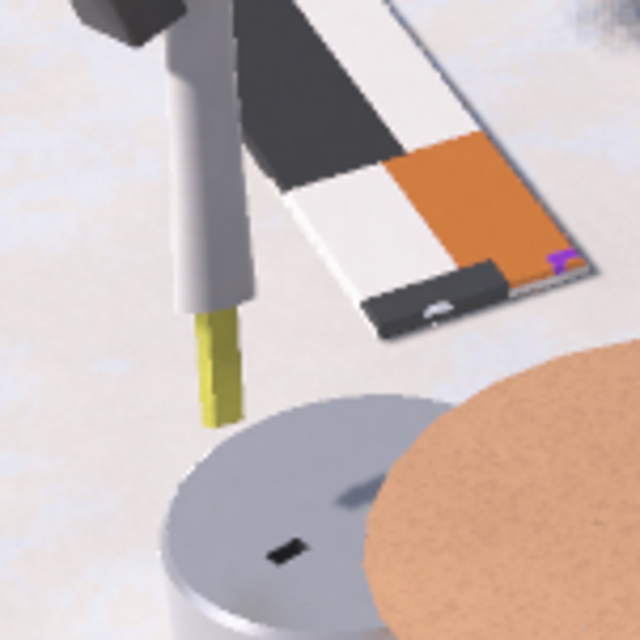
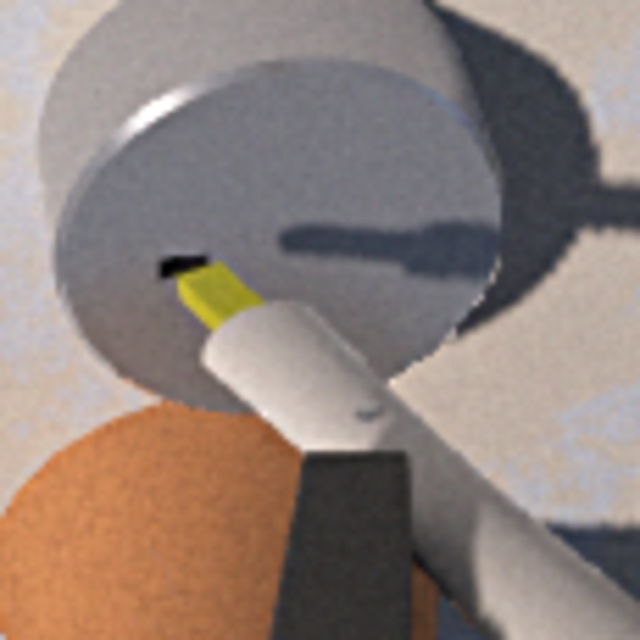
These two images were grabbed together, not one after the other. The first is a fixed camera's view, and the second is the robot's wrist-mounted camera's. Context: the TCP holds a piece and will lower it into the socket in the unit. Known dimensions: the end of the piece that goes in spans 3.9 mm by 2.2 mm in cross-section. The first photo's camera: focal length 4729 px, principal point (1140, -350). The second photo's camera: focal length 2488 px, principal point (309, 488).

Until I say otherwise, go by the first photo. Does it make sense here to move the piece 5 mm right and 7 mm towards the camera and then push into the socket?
Not yet. Tilt the piece's rear end 3° left and 22° towards the camera, pivoting on its leading end. Turn it 6° clockwise, as seen from its rear end. Then make that move, and push it straight in.
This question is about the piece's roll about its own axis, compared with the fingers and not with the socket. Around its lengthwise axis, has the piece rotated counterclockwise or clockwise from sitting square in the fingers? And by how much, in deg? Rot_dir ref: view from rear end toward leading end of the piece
Unclear from this view: somewhere between 8° clockwise and 26° counterclockwise. A closer look or another angle would help.
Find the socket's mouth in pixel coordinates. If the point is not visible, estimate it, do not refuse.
(287, 551)
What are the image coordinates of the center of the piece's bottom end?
(223, 423)
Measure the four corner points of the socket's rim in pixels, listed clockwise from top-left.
(263, 555), (297, 536), (311, 547), (278, 566)
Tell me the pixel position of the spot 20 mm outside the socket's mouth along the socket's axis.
(269, 396)
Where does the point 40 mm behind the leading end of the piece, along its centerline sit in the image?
(199, 41)
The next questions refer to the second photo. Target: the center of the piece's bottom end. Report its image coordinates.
(199, 280)
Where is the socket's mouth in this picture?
(183, 267)
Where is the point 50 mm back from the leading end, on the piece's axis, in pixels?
(489, 555)
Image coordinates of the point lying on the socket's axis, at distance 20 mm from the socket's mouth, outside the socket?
(216, 426)
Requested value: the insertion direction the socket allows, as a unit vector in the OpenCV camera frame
[-0.17, -0.71, 0.69]
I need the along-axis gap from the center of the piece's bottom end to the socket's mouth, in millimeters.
12 mm
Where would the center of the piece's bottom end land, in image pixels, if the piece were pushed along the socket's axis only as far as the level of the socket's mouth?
(180, 188)
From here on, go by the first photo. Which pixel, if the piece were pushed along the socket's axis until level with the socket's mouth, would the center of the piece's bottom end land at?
(234, 514)
